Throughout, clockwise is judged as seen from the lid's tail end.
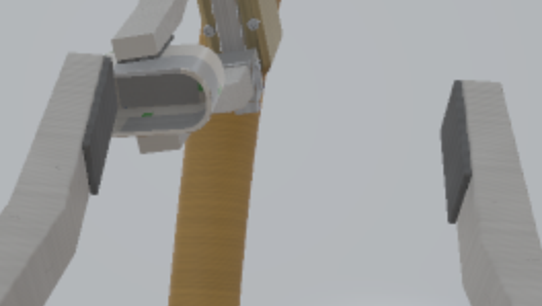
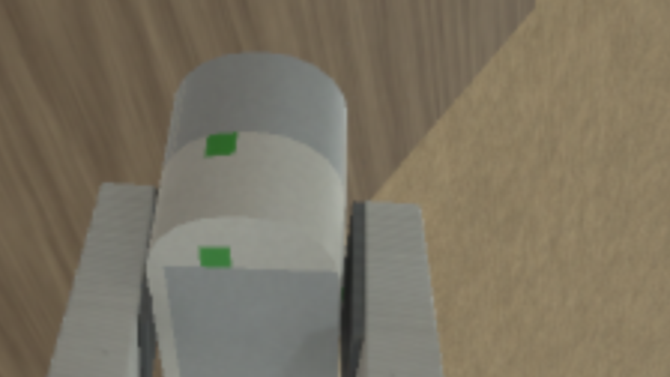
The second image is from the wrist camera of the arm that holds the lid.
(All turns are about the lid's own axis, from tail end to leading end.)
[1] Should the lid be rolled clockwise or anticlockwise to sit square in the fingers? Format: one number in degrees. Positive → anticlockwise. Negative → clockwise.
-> -5

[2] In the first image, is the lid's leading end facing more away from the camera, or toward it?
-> toward
